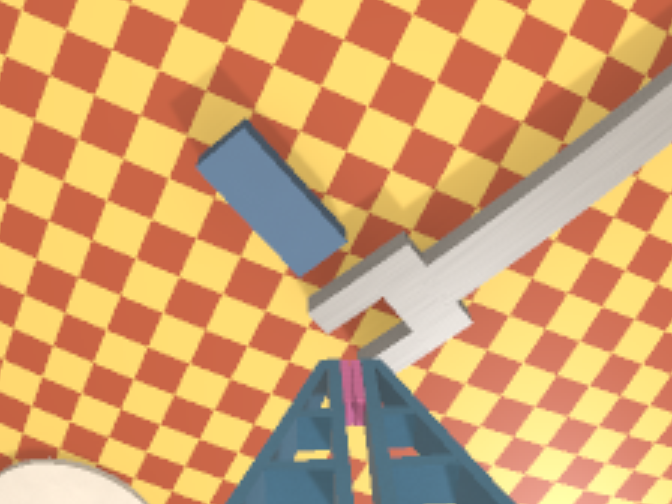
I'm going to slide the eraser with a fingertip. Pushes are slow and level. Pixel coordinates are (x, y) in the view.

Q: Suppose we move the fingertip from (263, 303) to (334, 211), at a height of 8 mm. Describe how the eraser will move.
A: It slides, and turns counterclockwise by about 45° (seen from above).

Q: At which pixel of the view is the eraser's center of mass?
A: (272, 199)

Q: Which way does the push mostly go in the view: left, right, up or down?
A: up
